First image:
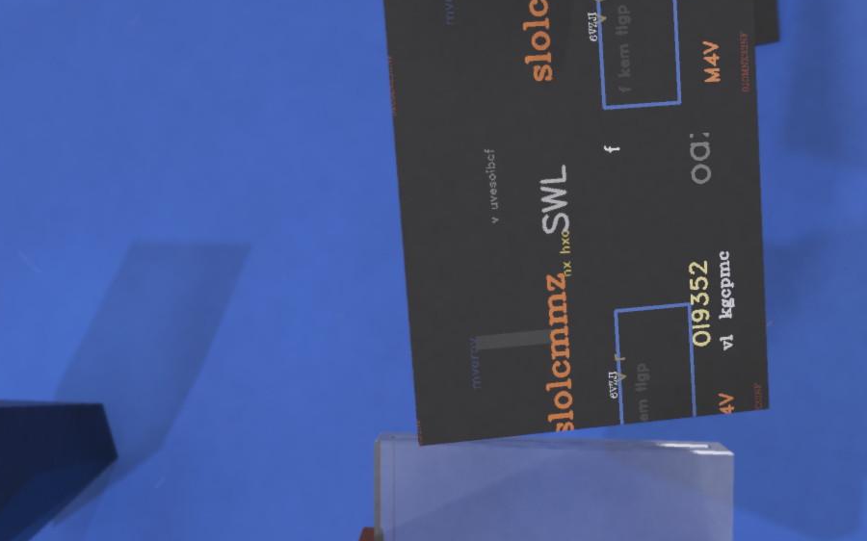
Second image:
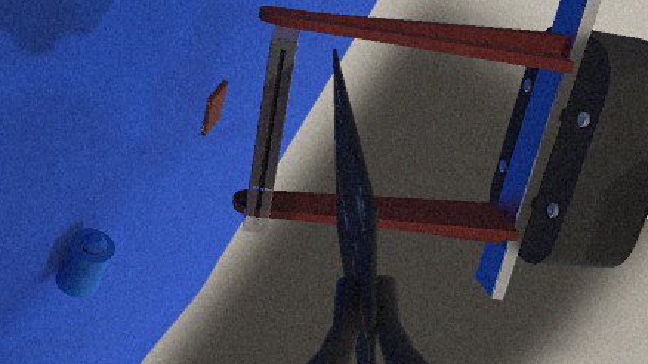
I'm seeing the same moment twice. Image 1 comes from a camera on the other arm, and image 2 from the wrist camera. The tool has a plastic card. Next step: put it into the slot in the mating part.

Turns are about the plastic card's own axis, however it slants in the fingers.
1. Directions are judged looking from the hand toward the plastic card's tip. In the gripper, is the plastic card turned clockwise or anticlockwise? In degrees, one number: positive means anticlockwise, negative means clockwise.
-1

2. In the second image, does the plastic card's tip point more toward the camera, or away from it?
Away
